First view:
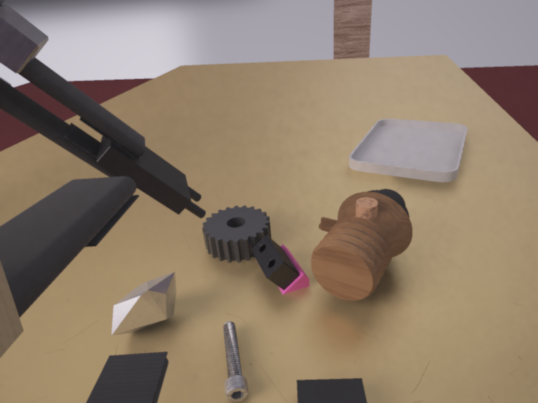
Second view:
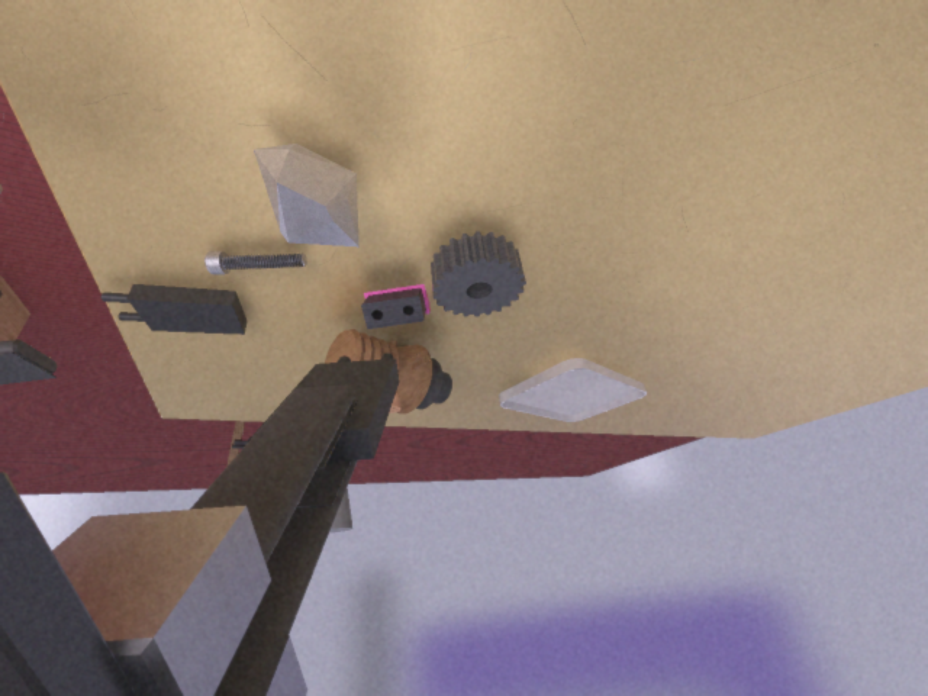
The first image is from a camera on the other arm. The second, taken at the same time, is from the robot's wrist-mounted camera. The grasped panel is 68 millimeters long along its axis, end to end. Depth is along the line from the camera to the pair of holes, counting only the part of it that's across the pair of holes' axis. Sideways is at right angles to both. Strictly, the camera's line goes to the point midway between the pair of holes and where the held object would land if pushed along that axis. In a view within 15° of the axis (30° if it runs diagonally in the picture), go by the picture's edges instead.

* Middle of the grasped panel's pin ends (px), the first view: (201, 206)
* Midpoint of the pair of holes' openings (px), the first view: (266, 255)
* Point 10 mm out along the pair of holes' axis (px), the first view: (257, 248)
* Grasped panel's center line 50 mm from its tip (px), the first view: (134, 160)
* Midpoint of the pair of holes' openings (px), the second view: (392, 312)
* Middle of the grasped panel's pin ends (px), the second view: (366, 359)
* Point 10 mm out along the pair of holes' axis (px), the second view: (390, 318)
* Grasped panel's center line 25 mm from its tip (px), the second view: (352, 383)
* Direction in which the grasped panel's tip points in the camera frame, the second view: [-0.03, -0.34, 0.94]
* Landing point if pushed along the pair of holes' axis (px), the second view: (389, 312)
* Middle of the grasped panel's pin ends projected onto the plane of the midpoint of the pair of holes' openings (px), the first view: (267, 257)
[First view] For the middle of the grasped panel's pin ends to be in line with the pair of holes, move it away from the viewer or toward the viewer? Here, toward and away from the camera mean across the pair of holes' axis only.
Away
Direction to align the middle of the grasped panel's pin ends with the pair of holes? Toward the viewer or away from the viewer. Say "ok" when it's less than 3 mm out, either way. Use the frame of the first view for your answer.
ok
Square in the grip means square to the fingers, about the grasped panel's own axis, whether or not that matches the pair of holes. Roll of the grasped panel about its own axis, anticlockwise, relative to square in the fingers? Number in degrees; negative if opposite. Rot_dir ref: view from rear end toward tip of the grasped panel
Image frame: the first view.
0.0
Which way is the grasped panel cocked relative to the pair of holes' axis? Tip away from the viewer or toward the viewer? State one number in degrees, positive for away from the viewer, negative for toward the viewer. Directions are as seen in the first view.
-0.6
